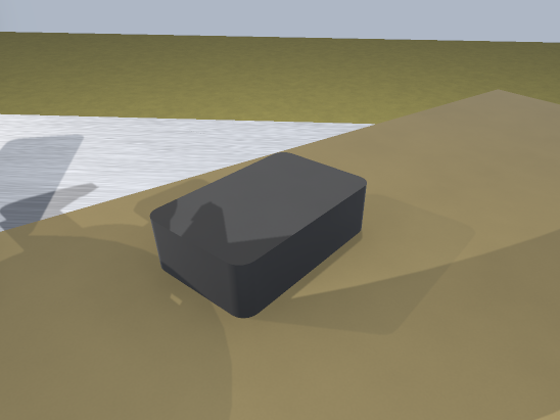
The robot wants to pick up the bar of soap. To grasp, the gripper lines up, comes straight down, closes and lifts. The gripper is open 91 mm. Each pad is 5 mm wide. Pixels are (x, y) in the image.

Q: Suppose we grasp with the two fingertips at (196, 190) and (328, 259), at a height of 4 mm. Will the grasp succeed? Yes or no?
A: Yes
